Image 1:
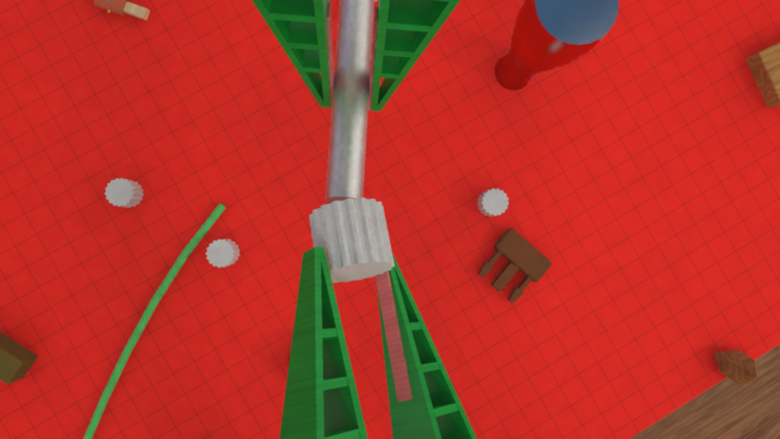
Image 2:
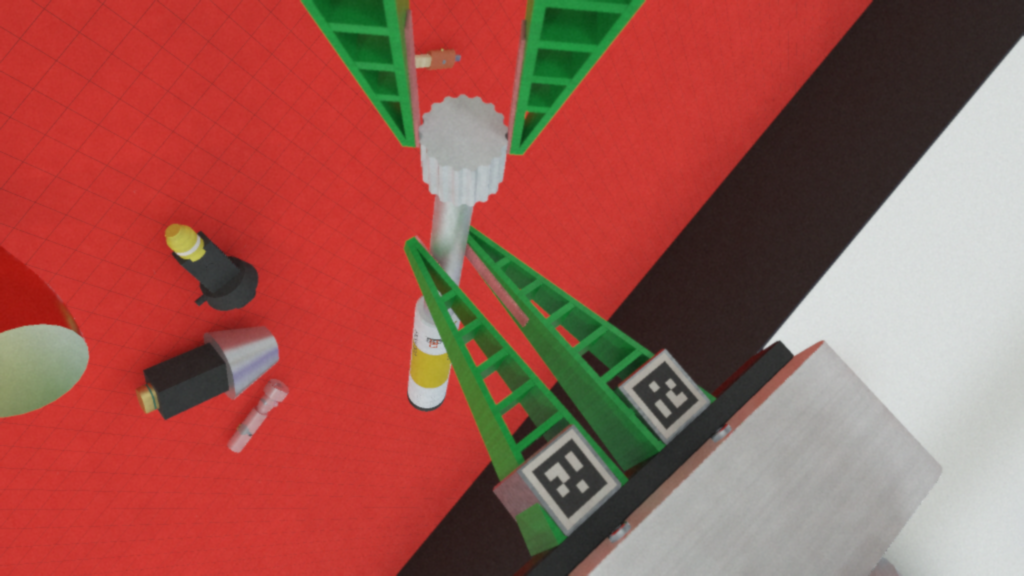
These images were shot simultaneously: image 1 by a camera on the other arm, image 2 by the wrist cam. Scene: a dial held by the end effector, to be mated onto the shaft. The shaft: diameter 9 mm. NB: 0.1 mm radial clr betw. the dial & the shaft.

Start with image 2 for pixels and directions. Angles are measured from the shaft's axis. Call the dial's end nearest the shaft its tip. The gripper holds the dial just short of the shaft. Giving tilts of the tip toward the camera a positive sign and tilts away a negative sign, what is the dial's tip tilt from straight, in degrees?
-14°
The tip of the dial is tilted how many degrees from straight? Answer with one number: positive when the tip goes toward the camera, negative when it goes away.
-14°
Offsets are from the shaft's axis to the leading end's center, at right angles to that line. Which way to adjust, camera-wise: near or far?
Far.
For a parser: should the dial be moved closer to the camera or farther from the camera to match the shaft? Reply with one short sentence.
It should be moved farther from the camera.
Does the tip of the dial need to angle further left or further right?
Further left
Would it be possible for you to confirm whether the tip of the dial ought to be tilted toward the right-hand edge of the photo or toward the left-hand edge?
It ought to be tilted toward the left-hand edge.
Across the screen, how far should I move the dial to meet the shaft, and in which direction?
1 mm to the left
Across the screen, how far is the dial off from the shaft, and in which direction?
1 mm to the right
